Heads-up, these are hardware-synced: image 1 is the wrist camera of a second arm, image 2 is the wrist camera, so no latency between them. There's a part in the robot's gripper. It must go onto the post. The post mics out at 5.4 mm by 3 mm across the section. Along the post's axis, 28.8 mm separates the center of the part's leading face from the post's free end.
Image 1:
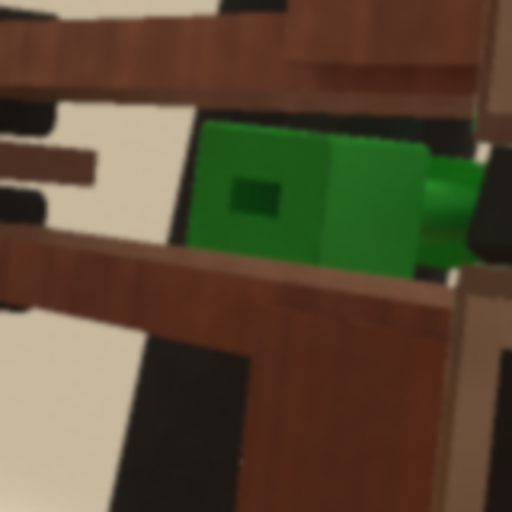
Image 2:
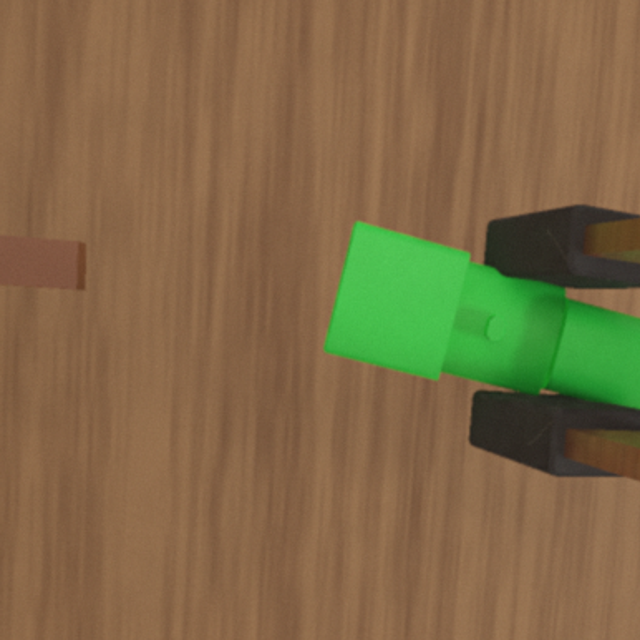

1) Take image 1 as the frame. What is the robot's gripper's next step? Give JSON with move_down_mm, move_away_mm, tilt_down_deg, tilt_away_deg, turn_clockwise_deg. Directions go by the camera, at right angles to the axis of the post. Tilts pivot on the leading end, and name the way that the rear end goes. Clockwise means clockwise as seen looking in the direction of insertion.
{"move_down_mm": -1.4, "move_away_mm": 0.0, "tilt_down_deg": 0, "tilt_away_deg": 11, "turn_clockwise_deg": 2}
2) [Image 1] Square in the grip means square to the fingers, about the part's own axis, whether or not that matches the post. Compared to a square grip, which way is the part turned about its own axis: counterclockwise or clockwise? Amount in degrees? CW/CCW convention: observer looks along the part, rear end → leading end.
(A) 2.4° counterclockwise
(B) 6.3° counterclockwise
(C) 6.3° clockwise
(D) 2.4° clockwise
A
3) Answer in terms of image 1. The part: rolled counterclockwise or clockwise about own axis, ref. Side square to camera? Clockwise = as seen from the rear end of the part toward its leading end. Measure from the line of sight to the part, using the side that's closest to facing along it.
Counterclockwise
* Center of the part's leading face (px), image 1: [254, 198]
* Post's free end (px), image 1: [68, 166]
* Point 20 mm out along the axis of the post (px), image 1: [203, 178]
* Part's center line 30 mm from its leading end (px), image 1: [456, 213]
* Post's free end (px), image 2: [81, 266]
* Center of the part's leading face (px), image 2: [341, 286]
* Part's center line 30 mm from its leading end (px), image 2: [573, 348]
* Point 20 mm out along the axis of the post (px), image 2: [264, 280]
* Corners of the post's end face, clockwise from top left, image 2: [77, 241], [86, 243], [85, 290], [76, 289]
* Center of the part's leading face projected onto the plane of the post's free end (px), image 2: [85, 267]
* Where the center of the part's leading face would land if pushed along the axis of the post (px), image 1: [67, 183]
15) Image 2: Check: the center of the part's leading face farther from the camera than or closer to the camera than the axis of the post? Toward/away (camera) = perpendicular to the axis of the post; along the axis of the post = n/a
Farther
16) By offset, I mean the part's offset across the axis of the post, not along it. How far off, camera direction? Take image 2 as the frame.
1 mm too far from the camera.
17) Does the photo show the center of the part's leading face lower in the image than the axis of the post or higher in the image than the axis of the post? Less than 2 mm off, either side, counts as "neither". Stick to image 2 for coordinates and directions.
neither
